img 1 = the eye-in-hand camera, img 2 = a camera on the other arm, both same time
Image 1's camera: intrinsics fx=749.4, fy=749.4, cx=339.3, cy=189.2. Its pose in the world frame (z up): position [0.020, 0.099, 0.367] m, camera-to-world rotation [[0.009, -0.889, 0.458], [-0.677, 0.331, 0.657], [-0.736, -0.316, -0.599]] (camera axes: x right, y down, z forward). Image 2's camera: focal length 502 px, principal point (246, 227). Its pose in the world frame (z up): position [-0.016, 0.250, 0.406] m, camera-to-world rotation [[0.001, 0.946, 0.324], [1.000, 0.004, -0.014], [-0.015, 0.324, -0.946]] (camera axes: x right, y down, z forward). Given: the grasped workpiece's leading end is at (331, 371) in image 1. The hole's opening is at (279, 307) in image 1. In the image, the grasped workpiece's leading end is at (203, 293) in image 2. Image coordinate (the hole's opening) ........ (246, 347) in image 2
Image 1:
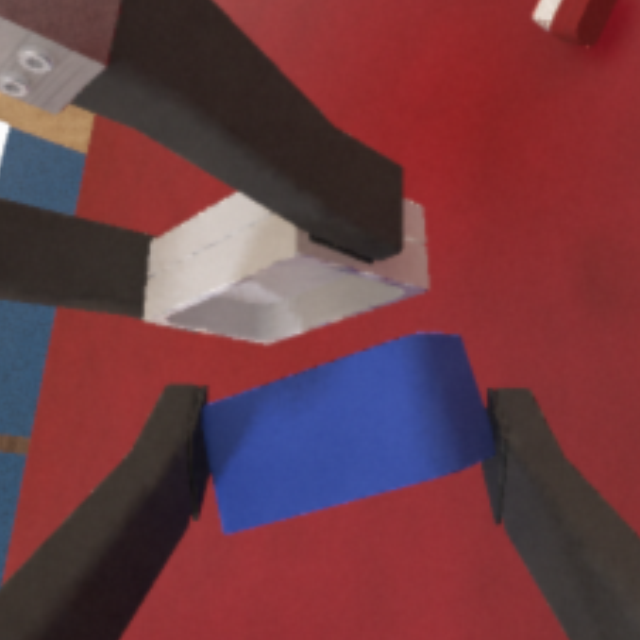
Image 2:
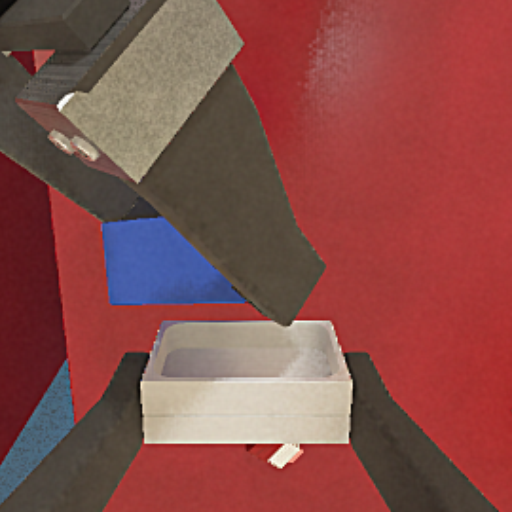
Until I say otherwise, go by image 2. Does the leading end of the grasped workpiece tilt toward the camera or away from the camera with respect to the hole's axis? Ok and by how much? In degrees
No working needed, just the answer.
toward, 15°
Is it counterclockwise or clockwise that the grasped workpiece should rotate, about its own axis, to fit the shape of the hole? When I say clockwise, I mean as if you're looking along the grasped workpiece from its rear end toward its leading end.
counterclockwise
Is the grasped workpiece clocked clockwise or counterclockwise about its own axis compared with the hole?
clockwise
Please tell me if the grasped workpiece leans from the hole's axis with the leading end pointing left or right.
right
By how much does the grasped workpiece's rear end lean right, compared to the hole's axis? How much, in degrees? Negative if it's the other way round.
-5
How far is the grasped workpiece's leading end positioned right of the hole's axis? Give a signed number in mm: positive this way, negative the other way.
-14.8
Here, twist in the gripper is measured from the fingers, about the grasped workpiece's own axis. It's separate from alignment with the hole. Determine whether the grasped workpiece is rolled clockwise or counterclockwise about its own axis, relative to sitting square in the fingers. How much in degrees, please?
counterclockwise, 27°
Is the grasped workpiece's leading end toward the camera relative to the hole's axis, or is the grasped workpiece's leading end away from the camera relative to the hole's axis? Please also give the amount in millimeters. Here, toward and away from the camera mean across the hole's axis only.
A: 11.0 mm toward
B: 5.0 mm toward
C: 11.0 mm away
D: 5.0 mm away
D
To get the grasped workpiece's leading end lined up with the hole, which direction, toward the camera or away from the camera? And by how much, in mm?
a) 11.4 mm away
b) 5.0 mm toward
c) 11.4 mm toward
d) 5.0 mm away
b
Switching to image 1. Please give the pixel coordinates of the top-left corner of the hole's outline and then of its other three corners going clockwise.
(156, 321), (298, 259), (415, 292), (266, 341)
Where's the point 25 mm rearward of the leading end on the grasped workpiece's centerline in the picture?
(359, 479)
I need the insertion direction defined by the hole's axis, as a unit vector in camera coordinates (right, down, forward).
[-0.02, -0.90, 0.43]
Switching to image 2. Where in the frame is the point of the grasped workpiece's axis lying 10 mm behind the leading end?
(201, 265)
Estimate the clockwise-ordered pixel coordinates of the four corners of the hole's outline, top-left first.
(167, 322), (325, 322), (343, 377), (149, 377)
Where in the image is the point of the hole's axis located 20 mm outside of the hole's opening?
(246, 295)
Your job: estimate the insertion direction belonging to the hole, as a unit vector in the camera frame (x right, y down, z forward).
[0.00, 0.96, 0.28]
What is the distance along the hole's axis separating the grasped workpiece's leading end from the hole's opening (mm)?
18.6 mm
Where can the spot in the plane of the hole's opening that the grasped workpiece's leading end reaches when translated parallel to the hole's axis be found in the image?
(205, 341)
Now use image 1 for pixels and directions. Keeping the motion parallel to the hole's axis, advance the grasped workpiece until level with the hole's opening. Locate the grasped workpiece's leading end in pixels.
(330, 296)
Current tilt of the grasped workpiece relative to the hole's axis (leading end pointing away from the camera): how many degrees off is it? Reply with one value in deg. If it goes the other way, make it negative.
-5
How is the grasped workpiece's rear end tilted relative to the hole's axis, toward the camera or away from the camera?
away
